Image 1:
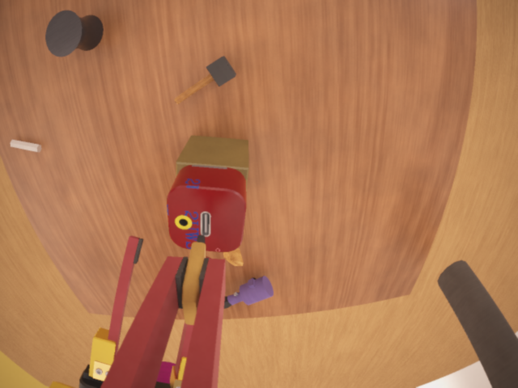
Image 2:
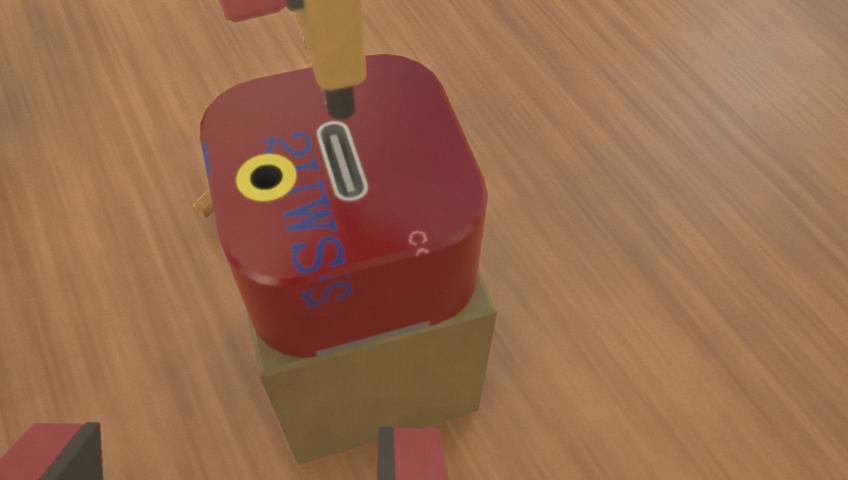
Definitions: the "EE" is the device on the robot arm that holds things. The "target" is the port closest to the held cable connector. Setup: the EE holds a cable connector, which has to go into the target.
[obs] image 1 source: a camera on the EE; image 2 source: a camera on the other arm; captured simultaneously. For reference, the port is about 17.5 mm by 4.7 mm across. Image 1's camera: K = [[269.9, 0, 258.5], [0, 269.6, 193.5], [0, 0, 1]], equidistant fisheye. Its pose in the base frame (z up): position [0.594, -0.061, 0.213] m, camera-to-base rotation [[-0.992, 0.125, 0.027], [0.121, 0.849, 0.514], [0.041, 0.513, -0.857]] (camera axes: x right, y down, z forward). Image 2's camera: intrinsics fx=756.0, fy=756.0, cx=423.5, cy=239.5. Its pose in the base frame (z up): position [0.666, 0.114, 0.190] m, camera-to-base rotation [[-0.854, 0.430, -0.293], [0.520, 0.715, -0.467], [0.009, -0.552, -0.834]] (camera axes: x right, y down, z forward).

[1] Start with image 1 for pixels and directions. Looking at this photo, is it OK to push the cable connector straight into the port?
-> Yes. It's lined up and straight, so guide it straight in.
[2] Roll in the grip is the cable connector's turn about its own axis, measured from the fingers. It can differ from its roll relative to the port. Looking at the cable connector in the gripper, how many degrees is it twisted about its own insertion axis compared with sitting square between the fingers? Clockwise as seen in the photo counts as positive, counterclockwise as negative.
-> 3°
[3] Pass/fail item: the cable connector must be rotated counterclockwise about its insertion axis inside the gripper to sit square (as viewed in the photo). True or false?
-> True
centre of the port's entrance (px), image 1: (205, 224)
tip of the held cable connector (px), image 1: (201, 246)
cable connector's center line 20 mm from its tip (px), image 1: (196, 273)
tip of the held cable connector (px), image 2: (332, 81)
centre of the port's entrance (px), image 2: (341, 159)
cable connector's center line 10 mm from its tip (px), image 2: (325, 32)
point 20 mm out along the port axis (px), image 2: (331, 78)
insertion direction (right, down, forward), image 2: [-0.01, 0.55, 0.83]
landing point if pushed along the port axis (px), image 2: (342, 160)
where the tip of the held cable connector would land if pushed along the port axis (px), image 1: (205, 224)
